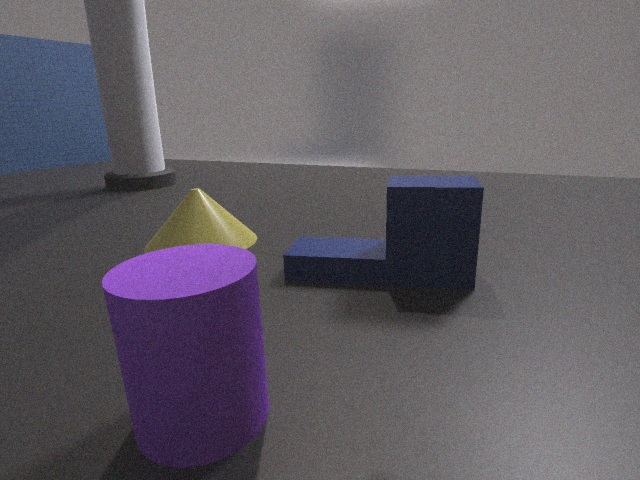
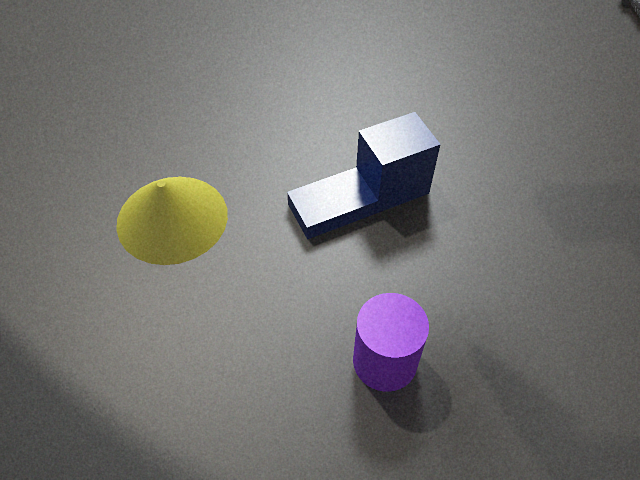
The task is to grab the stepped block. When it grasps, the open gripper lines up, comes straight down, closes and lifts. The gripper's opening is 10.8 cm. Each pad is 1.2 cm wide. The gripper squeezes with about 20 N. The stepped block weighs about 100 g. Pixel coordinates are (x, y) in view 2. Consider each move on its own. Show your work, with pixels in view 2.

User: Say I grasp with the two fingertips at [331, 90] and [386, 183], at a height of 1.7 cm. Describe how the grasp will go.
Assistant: Way in: a finger hits the stepped block at [399, 147].
Answer: A finger hits the stepped block on the way in.

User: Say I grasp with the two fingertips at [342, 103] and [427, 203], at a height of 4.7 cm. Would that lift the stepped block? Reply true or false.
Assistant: Way in: clear.
The fingers overlap it by 0.7 cm from their tips.
Width at the pads: 3.5 cm
Once gripped, the pads press on it about 5° from head-on.
Weight: about 100 g
Center of mass: [379, 173], 0.0 cm horizontally from the middle of where it's gripped
The pads can hold that.
Answer: true

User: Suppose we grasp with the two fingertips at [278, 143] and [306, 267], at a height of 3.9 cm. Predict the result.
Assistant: Way in: clear.
Between the pads: nothing. They close 2.4 cm short of it.
Answer: The fingers miss it, and close on air.
